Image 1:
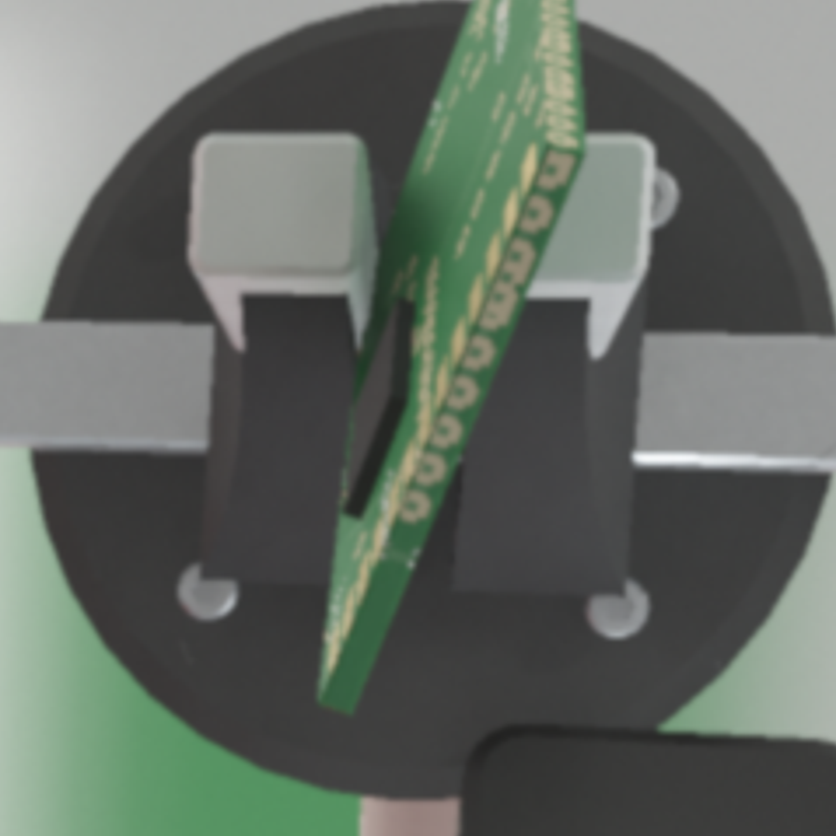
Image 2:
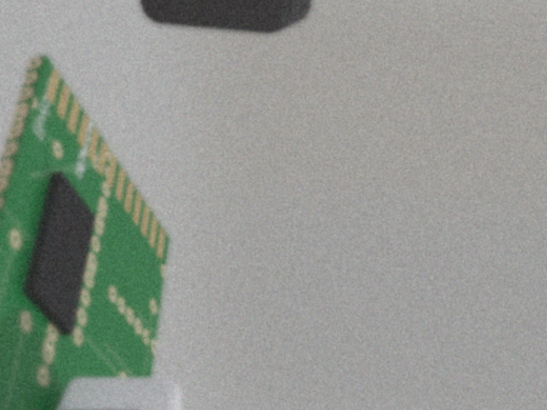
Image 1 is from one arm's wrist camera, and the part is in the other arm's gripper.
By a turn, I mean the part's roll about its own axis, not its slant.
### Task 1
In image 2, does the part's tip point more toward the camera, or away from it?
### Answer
Away
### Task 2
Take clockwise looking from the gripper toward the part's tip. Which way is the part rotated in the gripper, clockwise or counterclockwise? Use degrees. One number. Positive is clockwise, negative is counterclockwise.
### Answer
-17
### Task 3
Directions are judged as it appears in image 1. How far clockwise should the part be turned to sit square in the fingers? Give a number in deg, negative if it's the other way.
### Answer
-17
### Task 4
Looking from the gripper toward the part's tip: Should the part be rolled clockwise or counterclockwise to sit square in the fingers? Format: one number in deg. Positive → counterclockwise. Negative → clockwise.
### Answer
-17
